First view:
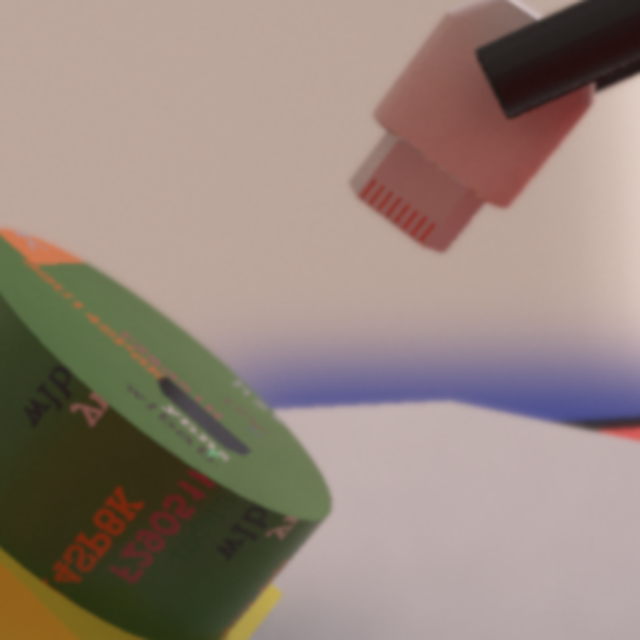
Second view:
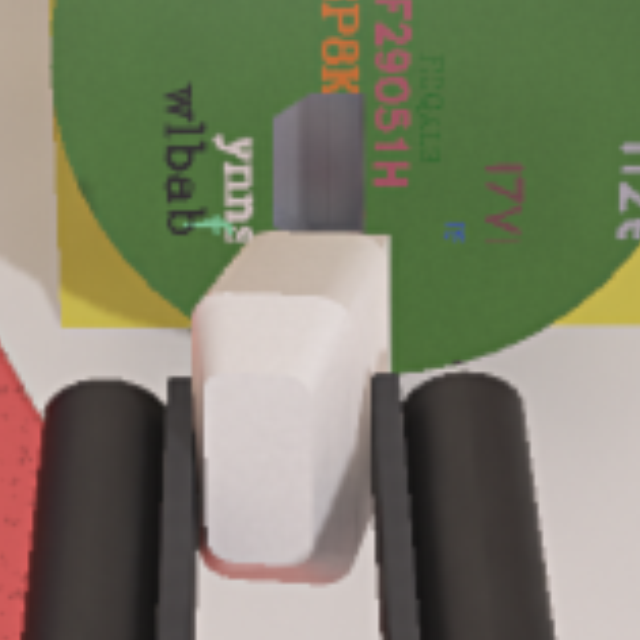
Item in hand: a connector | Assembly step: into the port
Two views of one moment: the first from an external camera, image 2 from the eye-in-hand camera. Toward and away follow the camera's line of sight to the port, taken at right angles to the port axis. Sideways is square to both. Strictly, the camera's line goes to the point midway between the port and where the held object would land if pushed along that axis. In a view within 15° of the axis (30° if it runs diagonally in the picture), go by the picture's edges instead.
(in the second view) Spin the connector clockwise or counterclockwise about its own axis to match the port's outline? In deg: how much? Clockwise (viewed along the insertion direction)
Clockwise, 1°
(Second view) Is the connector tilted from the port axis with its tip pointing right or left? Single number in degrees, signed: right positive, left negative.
+11
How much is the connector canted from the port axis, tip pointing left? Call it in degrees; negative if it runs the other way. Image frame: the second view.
-11
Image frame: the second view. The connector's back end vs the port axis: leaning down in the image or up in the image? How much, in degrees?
0°
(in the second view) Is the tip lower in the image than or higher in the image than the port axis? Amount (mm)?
Lower, 4 mm
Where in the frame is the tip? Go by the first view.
(395, 217)
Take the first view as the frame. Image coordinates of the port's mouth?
(201, 416)
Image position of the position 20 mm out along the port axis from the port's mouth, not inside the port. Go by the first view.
(278, 320)
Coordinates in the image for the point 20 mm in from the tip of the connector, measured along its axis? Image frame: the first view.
(477, 112)
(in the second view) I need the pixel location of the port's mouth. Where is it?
(319, 172)
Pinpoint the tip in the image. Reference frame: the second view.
(337, 325)
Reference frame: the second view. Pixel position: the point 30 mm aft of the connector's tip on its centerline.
(273, 441)
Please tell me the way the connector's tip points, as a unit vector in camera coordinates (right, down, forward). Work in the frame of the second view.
[0.18, -0.28, 0.94]
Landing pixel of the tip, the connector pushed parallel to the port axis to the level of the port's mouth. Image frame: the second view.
(324, 205)
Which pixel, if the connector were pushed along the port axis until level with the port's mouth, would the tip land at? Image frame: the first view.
(220, 432)
